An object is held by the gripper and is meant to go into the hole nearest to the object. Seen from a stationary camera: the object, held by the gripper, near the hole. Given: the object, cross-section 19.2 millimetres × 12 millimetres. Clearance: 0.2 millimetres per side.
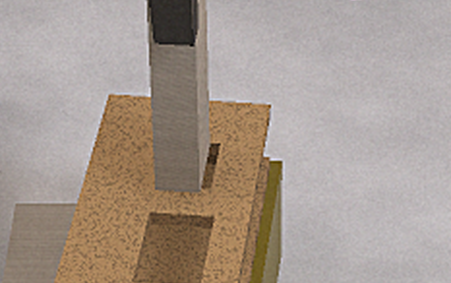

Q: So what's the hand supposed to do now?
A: Swing the object's top 2 deg away from the viewer, pivoting on its bottom. Shift the object 2.8 mm to the right and 5.4 mm away from the viewer. Then guide it straight in.
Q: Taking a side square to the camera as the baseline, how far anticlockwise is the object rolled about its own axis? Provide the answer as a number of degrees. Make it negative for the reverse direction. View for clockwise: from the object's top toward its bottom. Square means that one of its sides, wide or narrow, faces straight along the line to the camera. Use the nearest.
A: -10
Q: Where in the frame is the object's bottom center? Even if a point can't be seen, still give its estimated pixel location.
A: (182, 167)
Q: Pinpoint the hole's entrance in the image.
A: (193, 164)
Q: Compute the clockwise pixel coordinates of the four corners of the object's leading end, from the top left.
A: (166, 142), (209, 145), (200, 193), (155, 190)
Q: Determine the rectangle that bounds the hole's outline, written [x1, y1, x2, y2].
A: [165, 140, 220, 189]
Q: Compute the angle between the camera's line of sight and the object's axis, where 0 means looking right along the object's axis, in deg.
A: 48
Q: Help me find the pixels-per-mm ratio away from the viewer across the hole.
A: 2.3
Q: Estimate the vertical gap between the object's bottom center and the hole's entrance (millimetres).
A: 3.5
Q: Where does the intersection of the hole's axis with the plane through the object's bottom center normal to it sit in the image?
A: (193, 154)
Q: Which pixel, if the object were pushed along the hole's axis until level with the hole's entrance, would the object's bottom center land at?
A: (183, 177)
